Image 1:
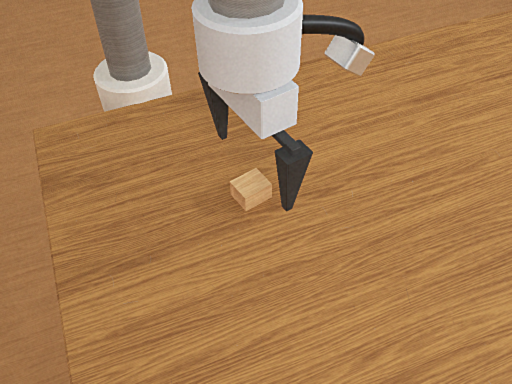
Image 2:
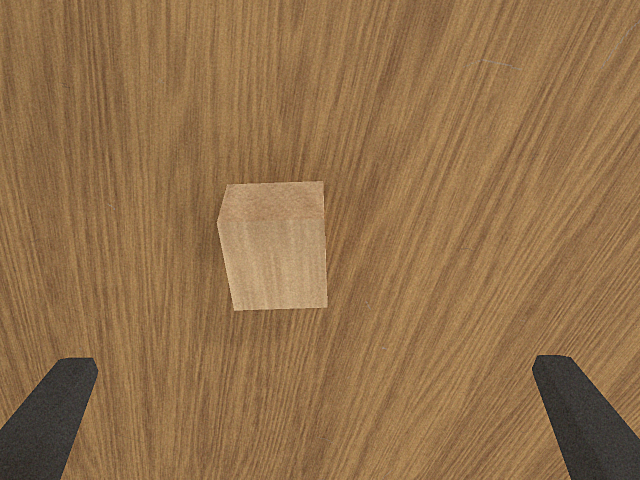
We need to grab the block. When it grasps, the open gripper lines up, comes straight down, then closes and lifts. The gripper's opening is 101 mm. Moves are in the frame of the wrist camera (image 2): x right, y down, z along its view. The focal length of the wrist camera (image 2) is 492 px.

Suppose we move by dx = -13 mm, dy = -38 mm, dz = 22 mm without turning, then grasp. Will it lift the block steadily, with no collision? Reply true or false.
true

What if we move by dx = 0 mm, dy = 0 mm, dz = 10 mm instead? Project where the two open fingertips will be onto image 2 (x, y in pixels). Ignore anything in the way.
[113, 354] and [515, 352]

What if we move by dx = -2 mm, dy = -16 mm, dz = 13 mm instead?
[111, 290] and [505, 289]
